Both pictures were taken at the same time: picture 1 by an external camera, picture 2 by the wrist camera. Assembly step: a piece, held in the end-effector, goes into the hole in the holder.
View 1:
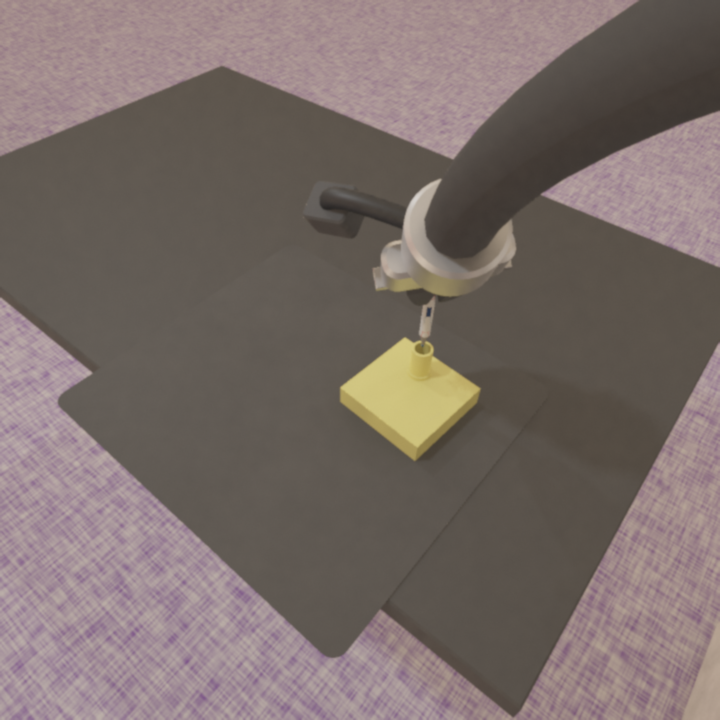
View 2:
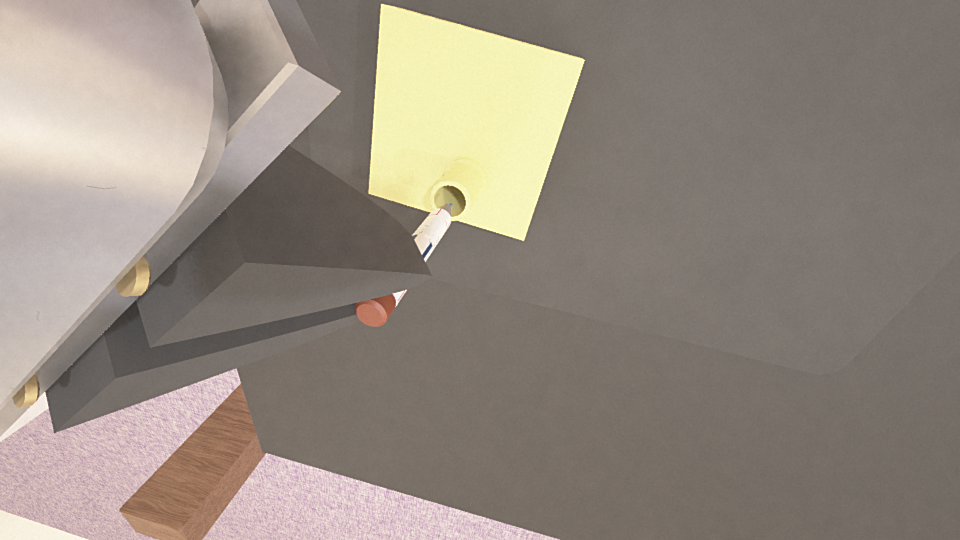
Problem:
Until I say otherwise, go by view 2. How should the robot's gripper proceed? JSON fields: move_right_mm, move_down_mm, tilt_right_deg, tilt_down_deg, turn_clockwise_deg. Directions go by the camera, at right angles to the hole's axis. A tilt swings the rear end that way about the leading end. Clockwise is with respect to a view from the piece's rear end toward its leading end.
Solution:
{"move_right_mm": -0.8, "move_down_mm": -1.1, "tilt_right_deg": 0, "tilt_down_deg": 0, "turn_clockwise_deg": 0}
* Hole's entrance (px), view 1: (422, 348)
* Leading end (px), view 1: (422, 347)
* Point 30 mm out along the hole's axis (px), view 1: (426, 325)
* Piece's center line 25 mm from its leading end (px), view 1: (425, 328)
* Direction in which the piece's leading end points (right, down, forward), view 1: [-0.02, 0.66, 0.75]
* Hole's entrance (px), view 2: (449, 201)
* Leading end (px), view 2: (451, 203)
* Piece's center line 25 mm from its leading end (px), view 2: (435, 225)
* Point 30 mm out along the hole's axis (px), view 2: (430, 227)
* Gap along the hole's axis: 0.2 mm
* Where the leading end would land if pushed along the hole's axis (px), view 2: (451, 203)
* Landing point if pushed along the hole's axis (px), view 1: (422, 347)

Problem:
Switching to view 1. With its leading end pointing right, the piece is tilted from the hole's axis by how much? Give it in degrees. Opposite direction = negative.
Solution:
0
